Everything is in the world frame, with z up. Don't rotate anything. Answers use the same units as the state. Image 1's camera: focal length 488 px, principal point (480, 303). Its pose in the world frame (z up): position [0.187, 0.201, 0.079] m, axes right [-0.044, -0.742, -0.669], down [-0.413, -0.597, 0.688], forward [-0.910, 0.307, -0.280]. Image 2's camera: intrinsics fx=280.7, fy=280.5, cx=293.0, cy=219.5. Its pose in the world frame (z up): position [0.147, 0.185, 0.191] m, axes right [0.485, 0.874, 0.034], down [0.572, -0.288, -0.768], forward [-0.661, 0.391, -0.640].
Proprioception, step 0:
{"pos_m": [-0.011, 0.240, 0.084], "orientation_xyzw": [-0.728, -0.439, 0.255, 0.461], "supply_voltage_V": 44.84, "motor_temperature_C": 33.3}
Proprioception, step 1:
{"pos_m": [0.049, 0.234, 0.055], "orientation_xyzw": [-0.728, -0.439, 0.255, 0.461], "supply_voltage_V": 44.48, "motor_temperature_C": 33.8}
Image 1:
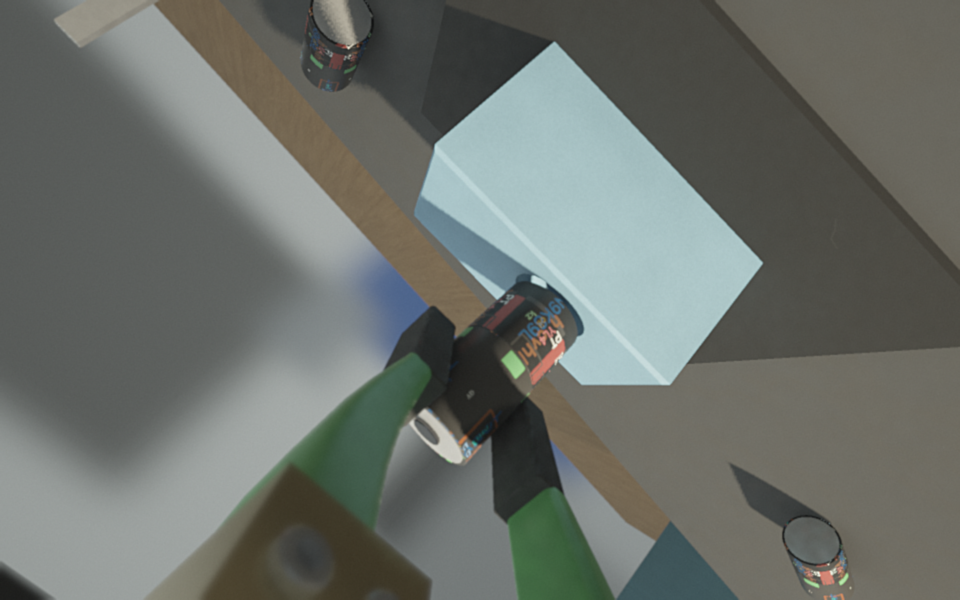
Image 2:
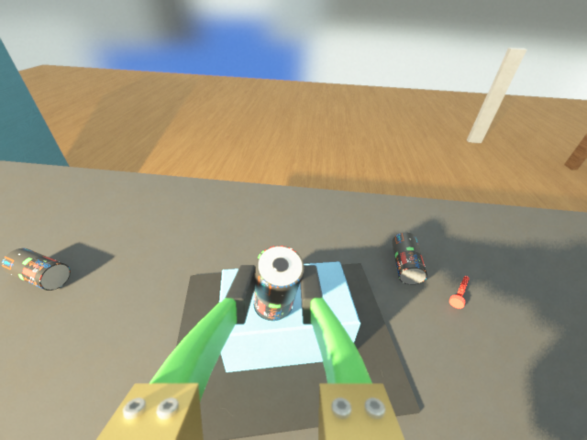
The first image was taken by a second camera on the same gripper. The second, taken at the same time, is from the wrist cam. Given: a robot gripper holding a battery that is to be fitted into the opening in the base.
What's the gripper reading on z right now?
0.055

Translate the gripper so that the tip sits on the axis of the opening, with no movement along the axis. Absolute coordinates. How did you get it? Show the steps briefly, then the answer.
Now at [0.049, 0.234, 0.055]
Move by [-0.002, 0.001, 0.000]
x: 0.049 - 0.002 = 0.047
y: 0.234 + 0.001 = 0.235
z: 0.055 + 0.000 = 0.055
Answer: [0.047, 0.235, 0.055]

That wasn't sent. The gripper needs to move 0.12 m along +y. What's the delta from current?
[0.000, 0.120, 0.000]
